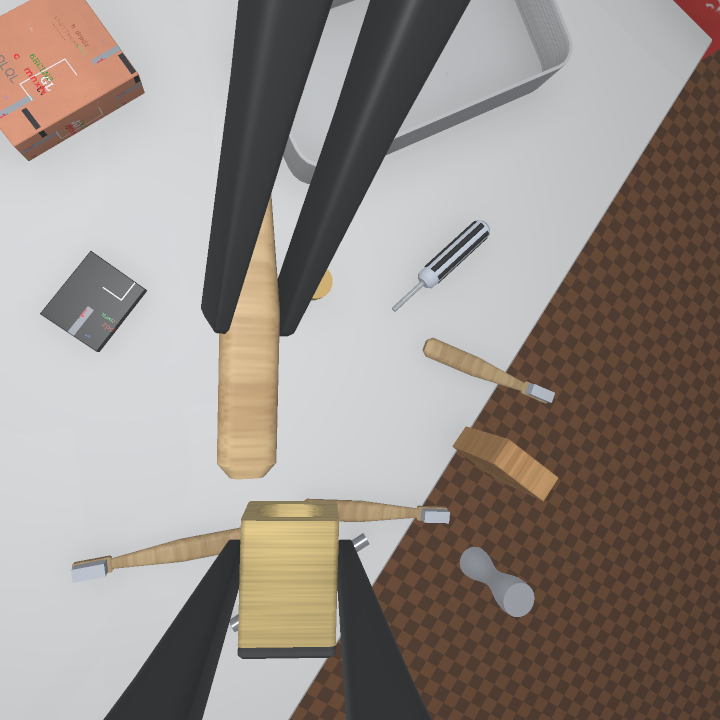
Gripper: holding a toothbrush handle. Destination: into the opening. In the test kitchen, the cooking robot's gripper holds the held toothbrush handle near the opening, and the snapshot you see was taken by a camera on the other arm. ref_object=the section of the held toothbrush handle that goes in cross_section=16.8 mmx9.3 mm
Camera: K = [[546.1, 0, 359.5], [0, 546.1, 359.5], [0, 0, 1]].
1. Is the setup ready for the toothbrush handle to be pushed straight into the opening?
No. Turn the toothbrush handle 12 degrees clockwise, as seen from its back end. Move the toothbrush handle 13.3 mm right and 6.0 mm away from the camera. Then guide it straight in.
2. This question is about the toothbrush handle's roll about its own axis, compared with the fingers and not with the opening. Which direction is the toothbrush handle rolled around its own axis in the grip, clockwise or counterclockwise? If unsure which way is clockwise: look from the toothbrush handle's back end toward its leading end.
clockwise
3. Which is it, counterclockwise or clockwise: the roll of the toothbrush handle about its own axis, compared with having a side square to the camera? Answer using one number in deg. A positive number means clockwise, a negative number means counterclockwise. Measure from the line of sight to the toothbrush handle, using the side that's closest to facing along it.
-5
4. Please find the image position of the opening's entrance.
(291, 510)
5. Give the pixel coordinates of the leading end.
(246, 476)
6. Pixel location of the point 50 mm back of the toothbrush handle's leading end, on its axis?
(250, 301)
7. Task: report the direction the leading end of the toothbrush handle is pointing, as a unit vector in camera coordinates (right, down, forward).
[-0.03, 1.00, 0.05]
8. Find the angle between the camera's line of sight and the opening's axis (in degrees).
74 degrees
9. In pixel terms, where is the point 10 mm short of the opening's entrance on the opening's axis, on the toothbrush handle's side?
(292, 477)
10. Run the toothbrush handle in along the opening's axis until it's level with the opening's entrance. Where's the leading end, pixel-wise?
(245, 517)
